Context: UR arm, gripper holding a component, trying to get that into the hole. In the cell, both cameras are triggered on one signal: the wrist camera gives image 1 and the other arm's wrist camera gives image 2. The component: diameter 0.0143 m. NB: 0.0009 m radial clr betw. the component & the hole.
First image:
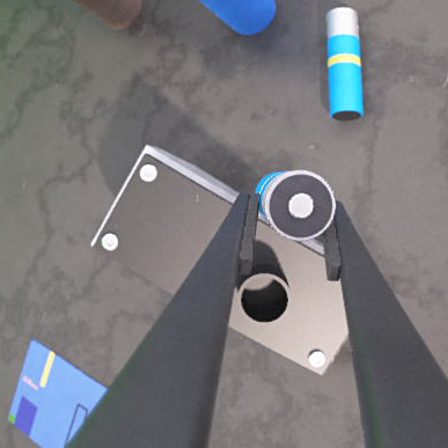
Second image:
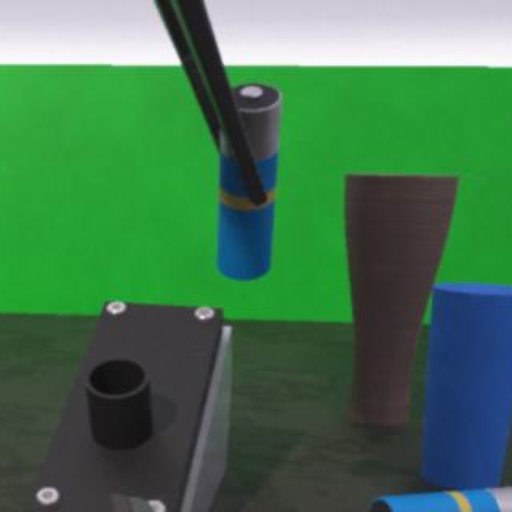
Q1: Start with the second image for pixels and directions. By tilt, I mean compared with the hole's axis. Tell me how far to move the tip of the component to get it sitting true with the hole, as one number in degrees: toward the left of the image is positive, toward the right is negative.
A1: -2°
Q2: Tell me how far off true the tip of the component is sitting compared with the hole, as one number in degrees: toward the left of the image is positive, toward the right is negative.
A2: 2°
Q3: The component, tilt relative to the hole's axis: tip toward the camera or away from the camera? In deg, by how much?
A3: away, 2°
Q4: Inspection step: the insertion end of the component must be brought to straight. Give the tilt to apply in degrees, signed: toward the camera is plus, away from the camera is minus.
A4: 2°
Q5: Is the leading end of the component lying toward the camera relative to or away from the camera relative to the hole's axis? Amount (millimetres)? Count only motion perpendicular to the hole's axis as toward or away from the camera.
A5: away, 8.2 mm
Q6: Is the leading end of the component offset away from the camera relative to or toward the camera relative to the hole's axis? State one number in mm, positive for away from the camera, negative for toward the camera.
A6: 8.2
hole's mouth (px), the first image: [264, 300]
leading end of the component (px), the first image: [279, 197]
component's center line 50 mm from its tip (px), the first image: [301, 206]
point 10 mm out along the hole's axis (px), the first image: [265, 307]
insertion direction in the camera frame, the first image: [-0.05, 0.05, 1.00]
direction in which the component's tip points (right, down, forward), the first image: [-0.10, 0.07, 0.99]
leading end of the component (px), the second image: [243, 265]
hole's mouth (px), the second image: [116, 377]
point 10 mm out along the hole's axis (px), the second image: [114, 350]
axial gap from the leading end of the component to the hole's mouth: 30.5 mm
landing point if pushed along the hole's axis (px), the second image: [243, 353]
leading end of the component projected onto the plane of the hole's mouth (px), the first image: [275, 192]
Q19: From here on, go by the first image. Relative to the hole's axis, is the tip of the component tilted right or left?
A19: left
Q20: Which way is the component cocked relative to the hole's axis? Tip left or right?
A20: left
